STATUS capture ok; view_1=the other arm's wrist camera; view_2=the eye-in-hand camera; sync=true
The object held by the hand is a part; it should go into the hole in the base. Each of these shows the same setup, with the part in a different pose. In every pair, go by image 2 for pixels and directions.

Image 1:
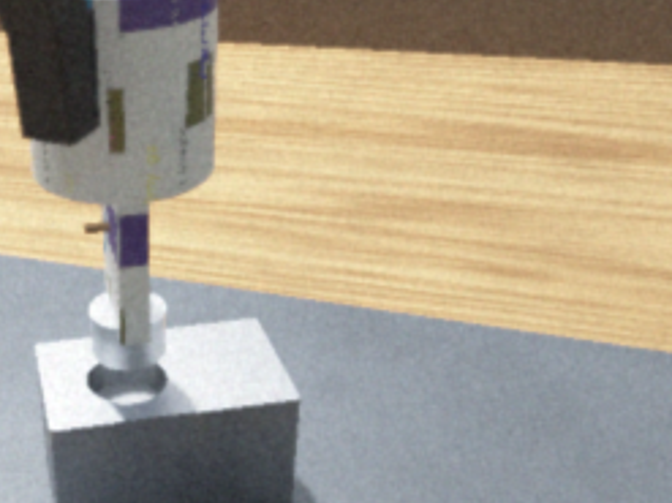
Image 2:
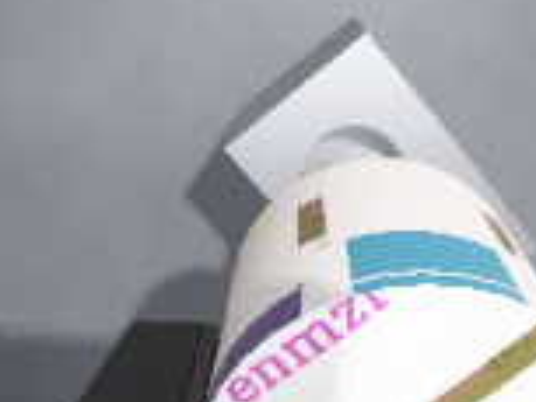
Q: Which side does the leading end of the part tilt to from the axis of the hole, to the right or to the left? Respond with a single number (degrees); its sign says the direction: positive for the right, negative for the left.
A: 0
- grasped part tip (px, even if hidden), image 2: [355, 191]
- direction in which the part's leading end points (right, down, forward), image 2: [0.00, -0.19, 0.98]

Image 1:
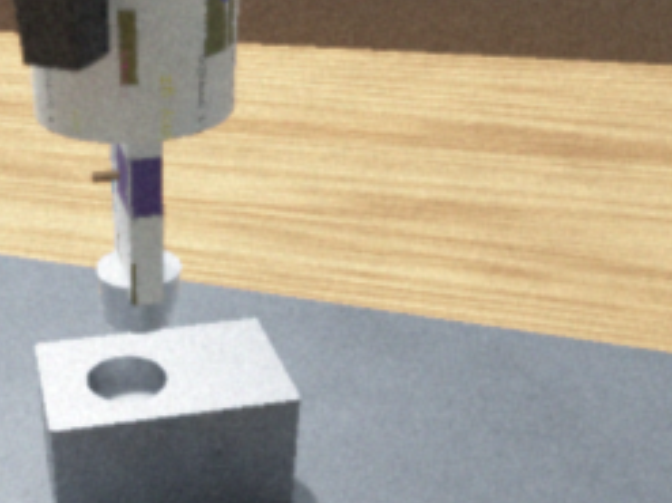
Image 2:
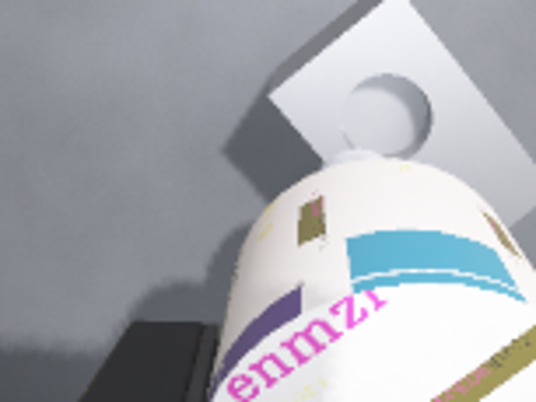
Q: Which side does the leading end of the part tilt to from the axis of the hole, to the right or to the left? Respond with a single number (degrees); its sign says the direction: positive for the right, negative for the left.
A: 0
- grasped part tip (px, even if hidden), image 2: [356, 193]
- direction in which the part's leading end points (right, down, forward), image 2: [0.00, -0.18, 0.98]
